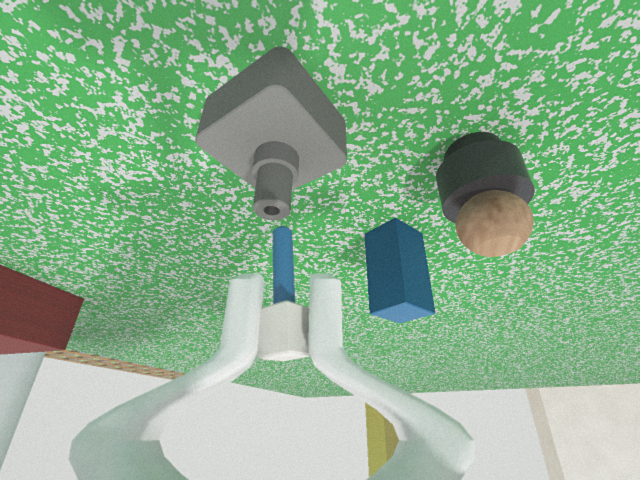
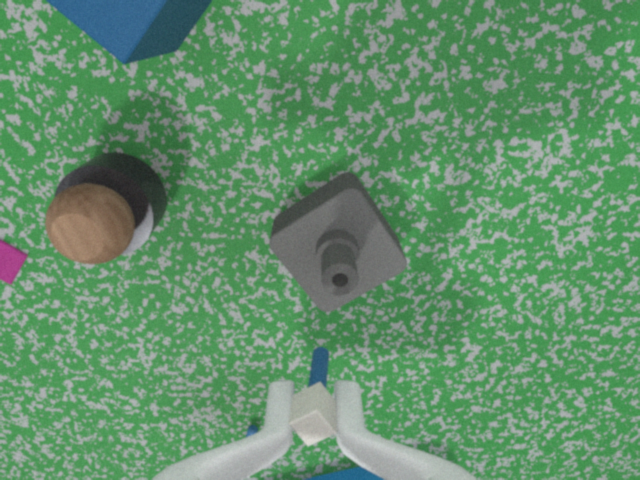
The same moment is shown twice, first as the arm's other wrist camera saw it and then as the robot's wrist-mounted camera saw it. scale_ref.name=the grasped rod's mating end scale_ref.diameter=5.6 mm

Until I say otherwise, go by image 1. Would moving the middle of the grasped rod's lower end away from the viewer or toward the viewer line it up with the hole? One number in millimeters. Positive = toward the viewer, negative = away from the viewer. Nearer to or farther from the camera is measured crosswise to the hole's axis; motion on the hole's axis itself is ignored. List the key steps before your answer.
Image 1: tip at (282, 229), hole at (271, 210)
Image 2: tip at (321, 352), hole at (340, 280)
Let g be the gap along the axis, d the offset away from image 1's camera, and s the offset to the right in image 1
s ≈ 3.8 mm
In image 1 it looks 4.8 mm out along the axis: 0.82 g + 0.57 d - 0.01 s = 4.8
In image 2 it looks 23.4 mm out along the axis: 0.51 g - 0.82 d - 0.24 s = 23.4
Solving: g = 18.5 mm, d = -18.1 mm
Answer: -18.1
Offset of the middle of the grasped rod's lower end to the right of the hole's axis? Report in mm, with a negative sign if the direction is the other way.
3.8
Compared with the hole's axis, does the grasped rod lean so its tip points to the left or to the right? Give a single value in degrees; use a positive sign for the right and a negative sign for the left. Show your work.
Tip at (282, 229)
30 mm back along its center line: (285, 337)
If it were straight, that would be at (274, 336)
The difference has a component of 11.6 px to the right
At about 4.21 px/mm, that's 11.6 / 4.21 = 2.8 mm
Its back end leans asin(2.8 / 30) = 5° that way, so its tip points to the left
Answer: -5
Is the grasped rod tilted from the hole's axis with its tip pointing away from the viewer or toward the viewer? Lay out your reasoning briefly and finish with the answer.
If it were straight, the grasped rod would be seen about 58° from end-on
It's seen about 61° from end-on
Its back end leans 61 - 58 = 3° away from the viewer, so its tip points toward the viewer
Answer: Toward
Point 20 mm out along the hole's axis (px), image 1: (266, 261)
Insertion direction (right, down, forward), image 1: [0.00, -0.87, 0.50]
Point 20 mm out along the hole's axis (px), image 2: (343, 312)
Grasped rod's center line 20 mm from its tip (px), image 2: (316, 392)
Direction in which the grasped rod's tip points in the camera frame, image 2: [0.08, -0.38, 0.92]
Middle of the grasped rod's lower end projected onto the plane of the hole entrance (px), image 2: (320, 319)
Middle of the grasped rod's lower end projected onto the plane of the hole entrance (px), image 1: (286, 178)
